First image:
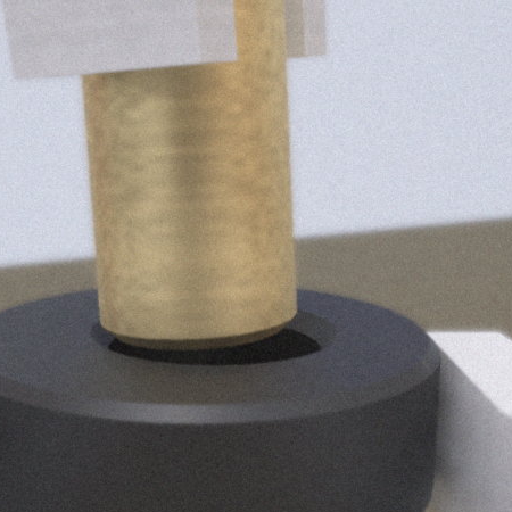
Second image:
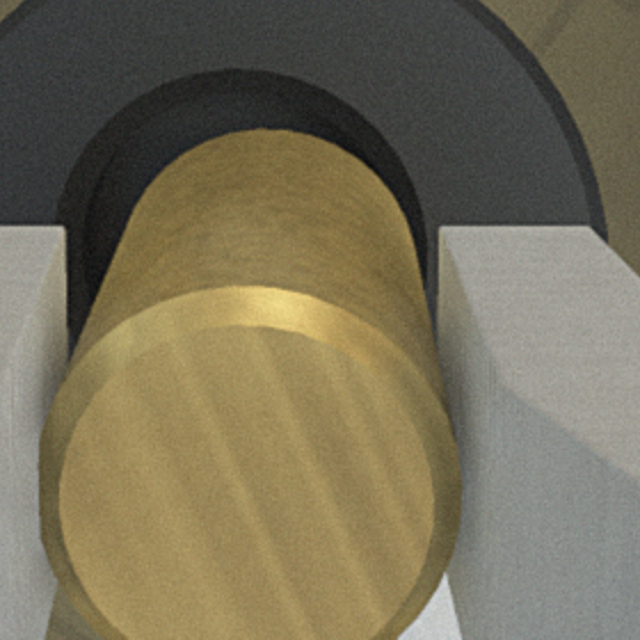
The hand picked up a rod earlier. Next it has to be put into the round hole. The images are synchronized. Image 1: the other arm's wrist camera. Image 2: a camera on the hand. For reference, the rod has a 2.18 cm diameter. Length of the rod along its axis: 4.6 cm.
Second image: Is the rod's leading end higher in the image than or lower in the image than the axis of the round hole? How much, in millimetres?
lower, 0.9 mm
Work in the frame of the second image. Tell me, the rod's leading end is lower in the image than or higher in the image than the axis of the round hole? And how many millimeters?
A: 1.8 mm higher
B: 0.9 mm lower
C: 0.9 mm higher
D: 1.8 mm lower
B
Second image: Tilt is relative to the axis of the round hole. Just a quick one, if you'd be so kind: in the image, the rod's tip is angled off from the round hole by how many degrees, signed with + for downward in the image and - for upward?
-3°
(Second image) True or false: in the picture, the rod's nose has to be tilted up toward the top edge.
False
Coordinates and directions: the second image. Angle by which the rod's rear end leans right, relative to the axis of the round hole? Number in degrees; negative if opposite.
1
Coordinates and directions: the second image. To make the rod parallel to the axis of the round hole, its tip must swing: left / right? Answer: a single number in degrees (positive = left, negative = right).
-1
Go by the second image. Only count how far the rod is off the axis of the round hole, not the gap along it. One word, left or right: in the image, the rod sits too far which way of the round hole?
right
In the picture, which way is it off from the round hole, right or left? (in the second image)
right
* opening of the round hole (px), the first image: [214, 329]
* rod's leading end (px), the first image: [199, 327]
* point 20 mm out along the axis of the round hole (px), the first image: [214, 151]
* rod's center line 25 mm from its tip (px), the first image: [185, 99]
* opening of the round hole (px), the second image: [238, 256]
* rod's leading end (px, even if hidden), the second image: [268, 270]
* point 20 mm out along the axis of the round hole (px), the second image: [222, 316]
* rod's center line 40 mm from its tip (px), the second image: [249, 465]
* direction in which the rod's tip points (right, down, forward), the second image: [0.05, -0.16, 0.99]
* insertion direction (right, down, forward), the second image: [0.06, -0.10, 0.99]
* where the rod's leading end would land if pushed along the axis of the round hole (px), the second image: [268, 268]
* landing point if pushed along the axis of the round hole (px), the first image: [199, 332]
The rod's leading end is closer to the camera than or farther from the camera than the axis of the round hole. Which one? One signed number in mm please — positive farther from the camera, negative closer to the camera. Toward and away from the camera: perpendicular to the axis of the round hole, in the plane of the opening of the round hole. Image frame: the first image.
-1.7
